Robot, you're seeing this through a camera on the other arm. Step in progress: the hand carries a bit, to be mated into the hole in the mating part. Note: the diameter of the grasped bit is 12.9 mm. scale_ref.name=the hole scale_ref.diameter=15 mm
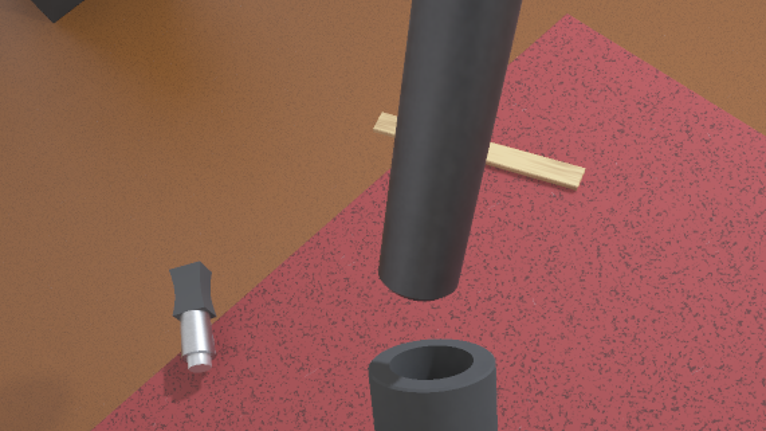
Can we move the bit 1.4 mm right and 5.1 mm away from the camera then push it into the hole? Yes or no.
No. Tilt the bit's back end 12° left and 17° away from the camera, pivoting on its leading end. Then make that move, and guide it straight in.
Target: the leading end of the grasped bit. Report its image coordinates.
[417, 282]
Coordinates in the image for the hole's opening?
[431, 361]
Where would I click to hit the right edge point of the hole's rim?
[473, 358]
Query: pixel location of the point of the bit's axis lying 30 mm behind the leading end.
[451, 89]
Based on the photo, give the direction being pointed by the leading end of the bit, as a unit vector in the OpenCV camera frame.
[-0.14, 0.77, 0.62]
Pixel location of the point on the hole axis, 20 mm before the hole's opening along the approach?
[423, 251]
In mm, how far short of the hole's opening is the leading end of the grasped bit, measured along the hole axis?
16.2 mm
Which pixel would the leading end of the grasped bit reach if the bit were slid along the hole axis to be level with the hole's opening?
[424, 374]
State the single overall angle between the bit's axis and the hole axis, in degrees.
21°
